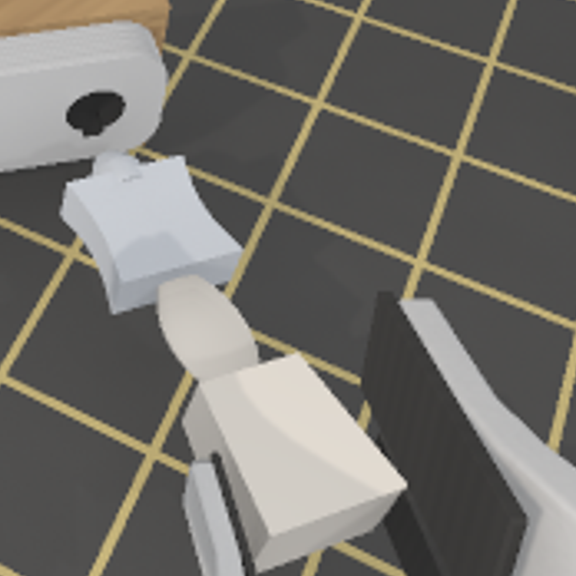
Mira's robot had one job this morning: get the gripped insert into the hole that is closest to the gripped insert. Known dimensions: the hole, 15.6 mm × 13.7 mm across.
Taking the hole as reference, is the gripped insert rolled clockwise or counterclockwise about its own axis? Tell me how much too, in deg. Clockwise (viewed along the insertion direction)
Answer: 6° clockwise
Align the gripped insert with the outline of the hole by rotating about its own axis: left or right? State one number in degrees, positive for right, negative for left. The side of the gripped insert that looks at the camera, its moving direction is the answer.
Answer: -6
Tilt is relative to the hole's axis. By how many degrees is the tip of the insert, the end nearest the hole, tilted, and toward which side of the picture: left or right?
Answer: 10° to the left
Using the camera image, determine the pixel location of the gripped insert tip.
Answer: (106, 160)
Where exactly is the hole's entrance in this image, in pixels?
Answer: (95, 111)
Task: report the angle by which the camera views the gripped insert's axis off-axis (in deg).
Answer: 56
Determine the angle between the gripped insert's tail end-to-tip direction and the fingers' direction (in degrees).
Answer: 15
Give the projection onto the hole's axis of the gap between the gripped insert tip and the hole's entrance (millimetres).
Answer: 11.6
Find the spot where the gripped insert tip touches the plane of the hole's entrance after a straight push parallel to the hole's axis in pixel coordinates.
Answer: (93, 120)
